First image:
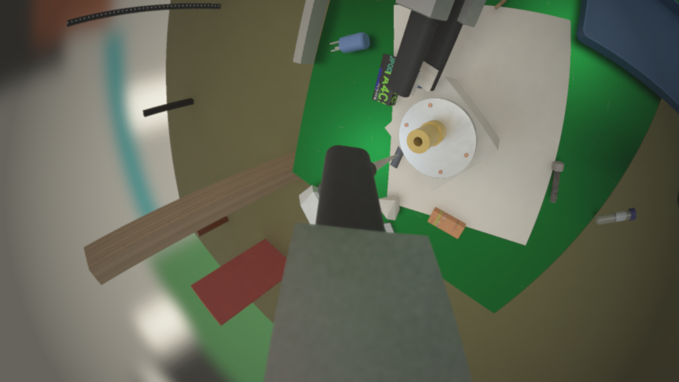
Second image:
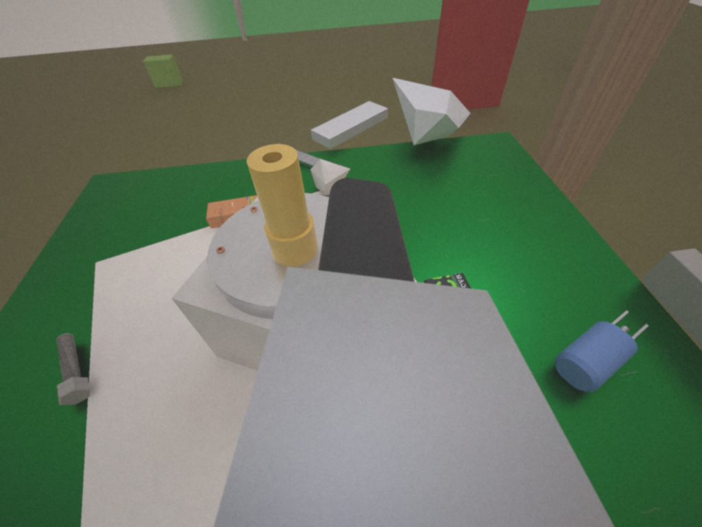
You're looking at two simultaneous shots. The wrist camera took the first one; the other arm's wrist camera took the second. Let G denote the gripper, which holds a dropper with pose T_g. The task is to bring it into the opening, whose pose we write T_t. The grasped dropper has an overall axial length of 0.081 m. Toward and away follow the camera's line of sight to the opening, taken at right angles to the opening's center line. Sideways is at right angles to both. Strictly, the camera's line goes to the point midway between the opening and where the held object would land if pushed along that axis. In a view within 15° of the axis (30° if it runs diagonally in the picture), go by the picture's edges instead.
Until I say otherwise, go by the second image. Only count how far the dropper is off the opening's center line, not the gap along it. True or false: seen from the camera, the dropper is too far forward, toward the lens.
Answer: False
